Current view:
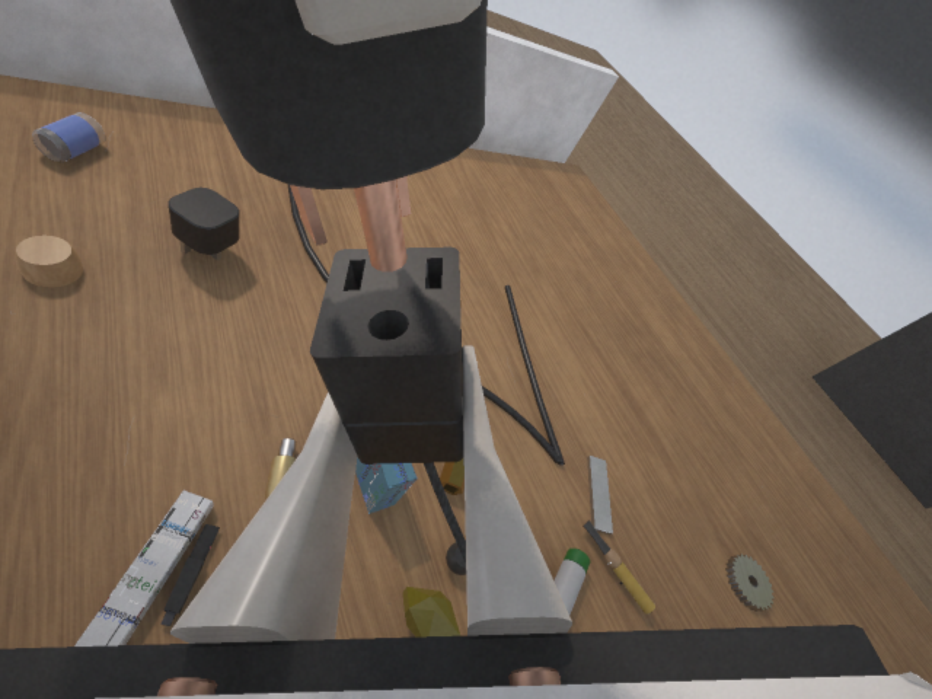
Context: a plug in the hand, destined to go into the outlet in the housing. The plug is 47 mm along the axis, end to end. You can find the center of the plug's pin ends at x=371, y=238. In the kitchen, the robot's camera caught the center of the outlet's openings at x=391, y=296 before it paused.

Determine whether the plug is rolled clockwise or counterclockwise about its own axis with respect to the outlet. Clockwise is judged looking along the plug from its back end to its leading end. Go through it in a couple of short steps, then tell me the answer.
Across its leading end, its midline runs from x=322, y=255 to x=417, y=223
Matched to the outlet, that would run from x=320, y=239 to x=422, y=237
So it's rolled about 29° counterclockwise
=> Counterclockwise
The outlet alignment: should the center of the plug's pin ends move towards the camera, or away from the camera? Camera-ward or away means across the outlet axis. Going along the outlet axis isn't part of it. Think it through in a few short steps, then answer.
Leading end at x=371, y=238, outlet at x=391, y=296
Gap along the axis ≈ 9.4 mm
Pushed straight in, it lands at x=382, y=288
Its miss has a component of 9.2 px away from the camera
Scale that way ≈ 4.44 px/mm
Offset = 9.2 / 4.44 = 2.1 mm
=> Towards
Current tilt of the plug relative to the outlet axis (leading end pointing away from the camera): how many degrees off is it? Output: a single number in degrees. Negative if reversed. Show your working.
If it were straight, the plug would be seen about 54° from end-on
It's seen about 54° from end-on
Its back end leans 54 - 54 = 0°
=> 0
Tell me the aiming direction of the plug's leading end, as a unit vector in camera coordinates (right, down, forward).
[0.01, 0.63, 0.78]
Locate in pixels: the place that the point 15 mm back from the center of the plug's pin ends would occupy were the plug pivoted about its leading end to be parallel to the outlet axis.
x=348, y=128
